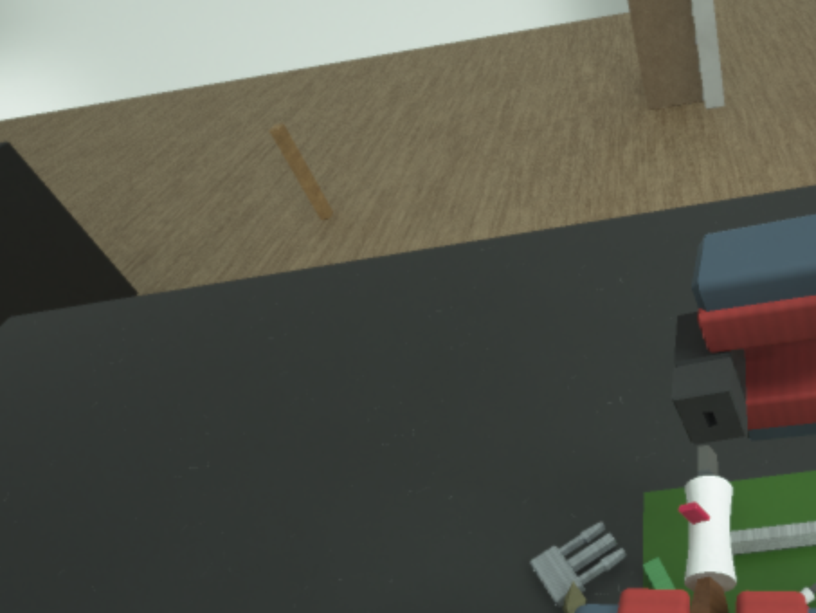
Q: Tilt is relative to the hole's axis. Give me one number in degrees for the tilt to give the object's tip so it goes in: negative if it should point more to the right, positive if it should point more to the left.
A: -1.8°

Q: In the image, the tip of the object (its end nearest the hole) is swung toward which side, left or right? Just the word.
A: left

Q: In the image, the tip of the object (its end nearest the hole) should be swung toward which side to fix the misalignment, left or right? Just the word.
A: right

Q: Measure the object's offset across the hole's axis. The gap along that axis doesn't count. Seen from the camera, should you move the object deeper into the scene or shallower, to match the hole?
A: Deeper

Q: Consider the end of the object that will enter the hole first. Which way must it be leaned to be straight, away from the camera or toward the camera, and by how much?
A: Away from the camera, 4.9°

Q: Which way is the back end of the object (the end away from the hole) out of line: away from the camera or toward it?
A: Away from the camera

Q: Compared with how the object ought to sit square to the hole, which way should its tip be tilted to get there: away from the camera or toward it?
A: Away from the camera
